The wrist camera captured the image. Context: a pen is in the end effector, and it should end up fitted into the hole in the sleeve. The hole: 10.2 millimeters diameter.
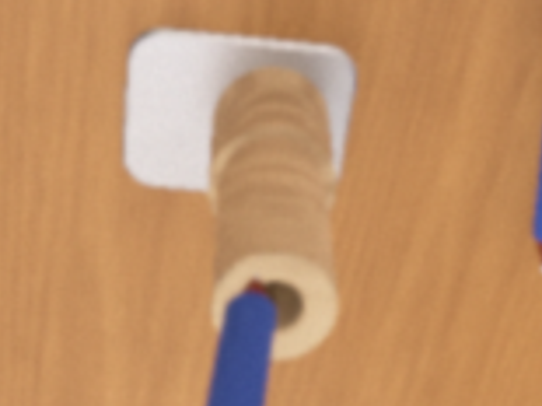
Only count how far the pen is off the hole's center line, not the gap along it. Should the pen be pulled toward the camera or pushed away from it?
pushed
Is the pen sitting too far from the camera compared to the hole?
No
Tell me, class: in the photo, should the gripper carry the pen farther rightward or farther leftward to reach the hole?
It should carry it farther rightward.
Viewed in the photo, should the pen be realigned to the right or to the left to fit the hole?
Right
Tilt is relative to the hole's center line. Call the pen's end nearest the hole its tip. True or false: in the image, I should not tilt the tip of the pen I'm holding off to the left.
False
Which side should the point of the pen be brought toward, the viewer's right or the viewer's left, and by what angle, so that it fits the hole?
The viewer's left, 5°
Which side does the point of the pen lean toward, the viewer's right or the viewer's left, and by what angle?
The viewer's right, 5°
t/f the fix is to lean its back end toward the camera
true
